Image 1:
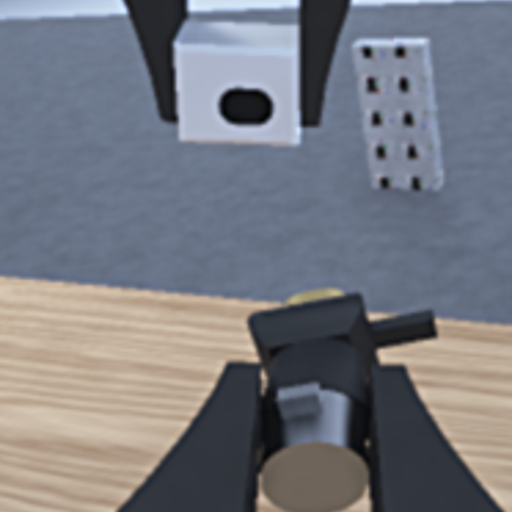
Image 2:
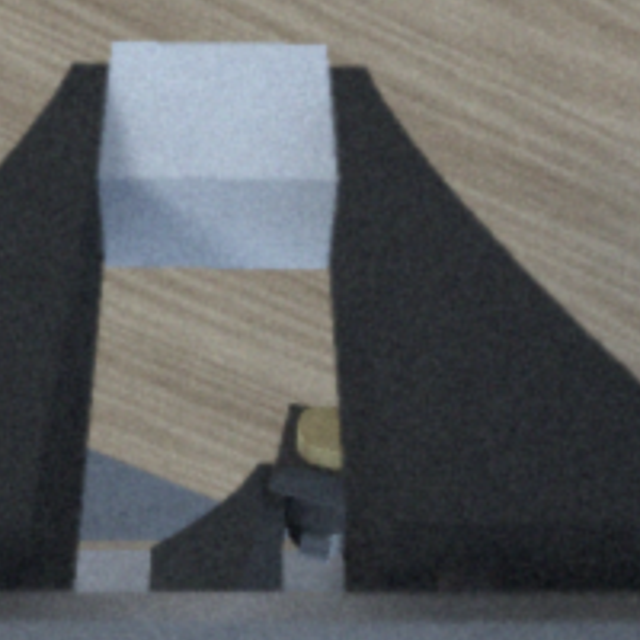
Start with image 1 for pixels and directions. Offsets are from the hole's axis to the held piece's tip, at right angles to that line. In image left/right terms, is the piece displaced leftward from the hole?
No
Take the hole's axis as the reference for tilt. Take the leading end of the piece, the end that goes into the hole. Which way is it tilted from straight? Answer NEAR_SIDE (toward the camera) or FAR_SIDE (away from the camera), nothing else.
NEAR_SIDE
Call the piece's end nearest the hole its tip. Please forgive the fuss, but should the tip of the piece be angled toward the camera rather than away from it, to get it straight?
No
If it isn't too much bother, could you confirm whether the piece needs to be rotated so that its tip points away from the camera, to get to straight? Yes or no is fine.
Yes
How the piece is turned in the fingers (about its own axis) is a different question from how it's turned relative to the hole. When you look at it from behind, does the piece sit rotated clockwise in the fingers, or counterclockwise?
counterclockwise
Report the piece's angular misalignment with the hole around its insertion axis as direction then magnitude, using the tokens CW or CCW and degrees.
CCW 14
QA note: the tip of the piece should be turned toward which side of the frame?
Right
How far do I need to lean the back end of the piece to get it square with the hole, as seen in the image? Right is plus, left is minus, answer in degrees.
-2°
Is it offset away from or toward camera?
Away
